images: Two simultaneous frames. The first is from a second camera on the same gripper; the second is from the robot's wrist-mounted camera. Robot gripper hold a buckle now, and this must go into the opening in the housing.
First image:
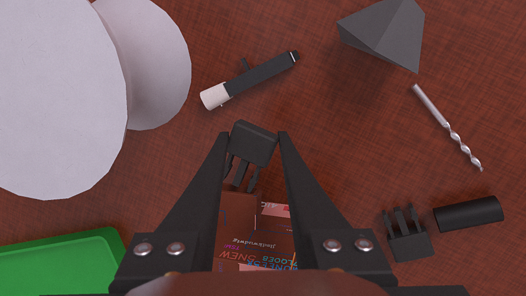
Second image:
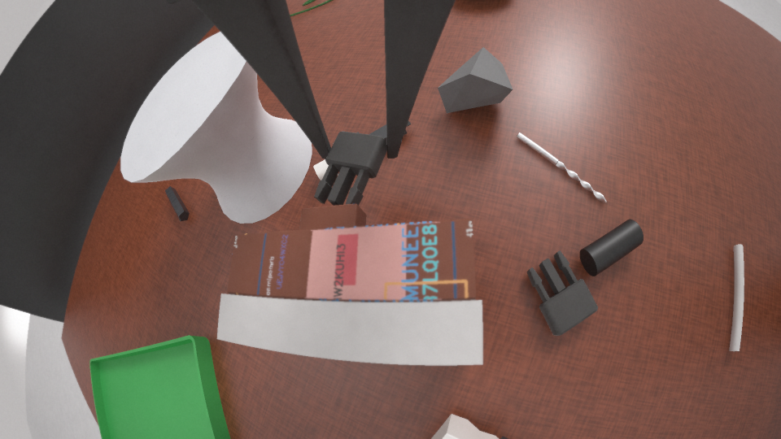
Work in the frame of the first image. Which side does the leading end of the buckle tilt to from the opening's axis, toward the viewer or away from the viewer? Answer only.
Away
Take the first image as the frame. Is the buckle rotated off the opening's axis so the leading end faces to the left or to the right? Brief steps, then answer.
Leading end at (236, 183)
30 mm back along its center line: (254, 136)
If it were straight, that would be at (236, 131)
The difference has a component of 17.9 px to the right
At about 1.9 px/mm, that's 17.9 / 1.9 = 9.4 mm
Its tail end leans asin(9.4 / 30) = 18° that way, so its leading end points to the left
Answer: Left
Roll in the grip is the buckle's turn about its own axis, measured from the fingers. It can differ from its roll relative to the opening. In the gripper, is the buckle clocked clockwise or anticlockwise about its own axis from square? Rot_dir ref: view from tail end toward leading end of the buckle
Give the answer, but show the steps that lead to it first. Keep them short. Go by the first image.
Across its leading end, its midline runs from (221, 176) to (251, 190)
Square in the fingers, that would run from (220, 179) to (252, 188)
So it's rolled about 17° clockwise
Answer: Clockwise
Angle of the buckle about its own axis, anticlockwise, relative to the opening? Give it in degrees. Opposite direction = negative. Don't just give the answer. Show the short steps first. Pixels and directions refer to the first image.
Across its leading end, its midline runs from (221, 176) to (251, 190)
Matched to the opening, that would run from (221, 177) to (251, 190)
So it's rolled about 1° clockwise
Answer: -1
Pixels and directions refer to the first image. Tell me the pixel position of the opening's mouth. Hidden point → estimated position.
(237, 188)
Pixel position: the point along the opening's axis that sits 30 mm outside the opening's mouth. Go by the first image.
(237, 137)
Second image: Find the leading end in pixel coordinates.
(334, 204)
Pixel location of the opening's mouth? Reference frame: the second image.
(334, 211)
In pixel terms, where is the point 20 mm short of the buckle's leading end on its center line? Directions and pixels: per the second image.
(351, 164)
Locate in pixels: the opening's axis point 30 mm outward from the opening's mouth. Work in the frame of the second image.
(340, 152)
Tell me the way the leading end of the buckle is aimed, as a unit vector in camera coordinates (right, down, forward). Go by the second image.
[-0.34, 0.91, -0.25]
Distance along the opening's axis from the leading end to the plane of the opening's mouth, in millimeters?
3.2 mm
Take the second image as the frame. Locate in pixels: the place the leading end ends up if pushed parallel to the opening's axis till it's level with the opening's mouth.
(333, 211)
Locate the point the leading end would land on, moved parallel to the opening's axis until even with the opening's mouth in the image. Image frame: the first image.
(236, 189)
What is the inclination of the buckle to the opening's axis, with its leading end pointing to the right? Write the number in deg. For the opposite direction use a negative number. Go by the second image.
-17
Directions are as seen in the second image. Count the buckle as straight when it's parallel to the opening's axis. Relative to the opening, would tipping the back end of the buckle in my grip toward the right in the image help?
No
